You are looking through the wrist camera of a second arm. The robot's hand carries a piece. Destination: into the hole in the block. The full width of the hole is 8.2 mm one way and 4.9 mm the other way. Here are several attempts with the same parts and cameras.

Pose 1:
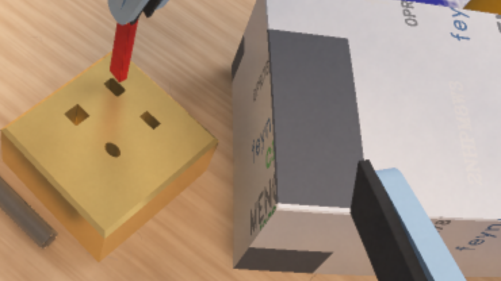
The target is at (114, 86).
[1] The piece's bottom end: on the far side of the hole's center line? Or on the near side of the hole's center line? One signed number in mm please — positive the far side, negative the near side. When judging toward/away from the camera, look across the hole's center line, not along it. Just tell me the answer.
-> 2.1

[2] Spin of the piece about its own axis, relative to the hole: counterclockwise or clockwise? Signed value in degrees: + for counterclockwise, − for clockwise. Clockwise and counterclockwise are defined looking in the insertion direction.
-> -8.7

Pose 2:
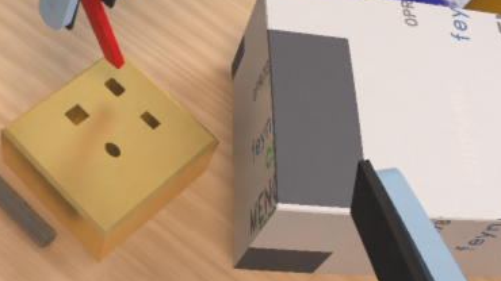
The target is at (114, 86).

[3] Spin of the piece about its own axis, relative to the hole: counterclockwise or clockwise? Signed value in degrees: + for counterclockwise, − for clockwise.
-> 0.9

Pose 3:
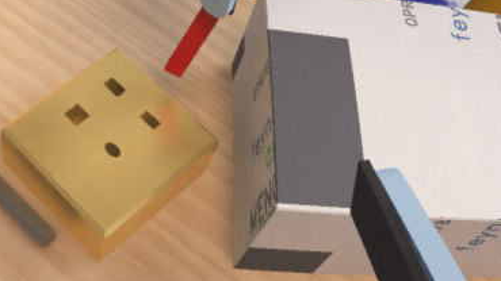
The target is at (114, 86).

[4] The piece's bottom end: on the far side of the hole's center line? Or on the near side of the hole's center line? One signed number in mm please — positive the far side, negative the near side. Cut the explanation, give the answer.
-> 5.9

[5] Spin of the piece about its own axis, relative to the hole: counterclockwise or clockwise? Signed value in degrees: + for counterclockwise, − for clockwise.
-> 25.7

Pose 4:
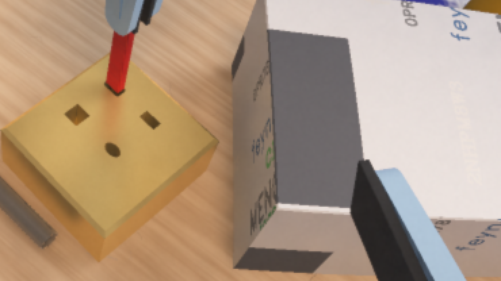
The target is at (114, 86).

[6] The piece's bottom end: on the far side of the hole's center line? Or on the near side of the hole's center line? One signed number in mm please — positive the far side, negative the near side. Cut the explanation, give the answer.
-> 0.0

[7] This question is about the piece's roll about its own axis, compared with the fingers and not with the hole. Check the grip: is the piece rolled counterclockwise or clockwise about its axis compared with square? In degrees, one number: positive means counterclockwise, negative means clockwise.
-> 0.0

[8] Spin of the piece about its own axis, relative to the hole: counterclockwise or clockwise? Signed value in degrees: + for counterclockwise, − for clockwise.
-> 0.0

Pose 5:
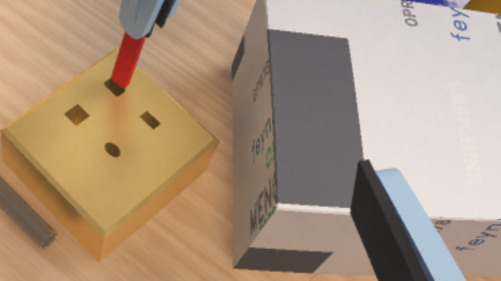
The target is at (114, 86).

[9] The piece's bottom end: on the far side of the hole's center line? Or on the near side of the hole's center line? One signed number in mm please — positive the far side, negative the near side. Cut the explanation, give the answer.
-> 2.0

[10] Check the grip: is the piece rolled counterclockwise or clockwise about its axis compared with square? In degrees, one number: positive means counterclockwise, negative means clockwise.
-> 8.4

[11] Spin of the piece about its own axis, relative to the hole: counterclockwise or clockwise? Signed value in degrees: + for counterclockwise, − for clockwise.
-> 8.4

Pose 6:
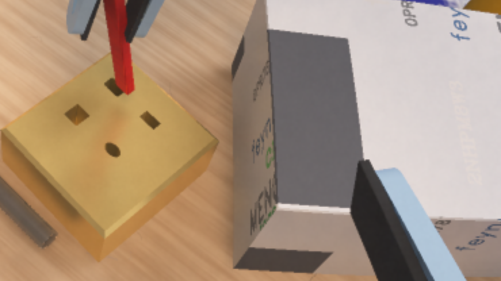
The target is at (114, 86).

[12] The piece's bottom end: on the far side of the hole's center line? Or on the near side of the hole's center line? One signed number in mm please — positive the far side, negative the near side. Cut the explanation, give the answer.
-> -4.9

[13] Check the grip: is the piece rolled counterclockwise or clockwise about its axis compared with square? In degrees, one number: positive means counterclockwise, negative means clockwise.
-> 33.2

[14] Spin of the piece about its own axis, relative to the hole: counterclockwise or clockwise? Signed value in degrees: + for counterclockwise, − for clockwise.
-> -3.0

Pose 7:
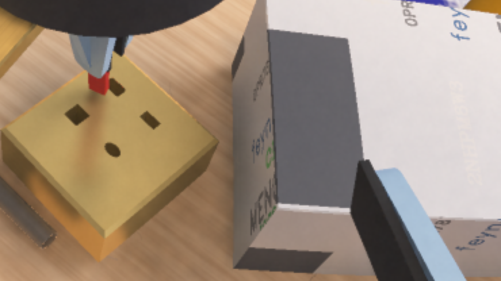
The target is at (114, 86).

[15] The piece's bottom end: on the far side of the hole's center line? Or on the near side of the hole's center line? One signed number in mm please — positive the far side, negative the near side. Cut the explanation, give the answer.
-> -3.6

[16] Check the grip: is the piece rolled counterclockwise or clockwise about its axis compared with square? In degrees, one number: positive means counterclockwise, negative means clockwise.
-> 12.6

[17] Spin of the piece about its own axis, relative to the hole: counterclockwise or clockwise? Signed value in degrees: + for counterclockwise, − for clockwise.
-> 22.3

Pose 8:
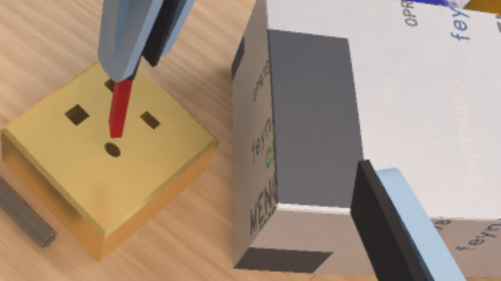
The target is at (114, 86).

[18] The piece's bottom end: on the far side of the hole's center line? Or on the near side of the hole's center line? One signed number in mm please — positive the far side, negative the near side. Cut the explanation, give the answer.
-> -34.1

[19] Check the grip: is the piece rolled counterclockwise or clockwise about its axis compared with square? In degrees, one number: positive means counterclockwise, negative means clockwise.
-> -31.7

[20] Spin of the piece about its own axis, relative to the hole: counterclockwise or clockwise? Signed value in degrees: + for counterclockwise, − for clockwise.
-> -37.2
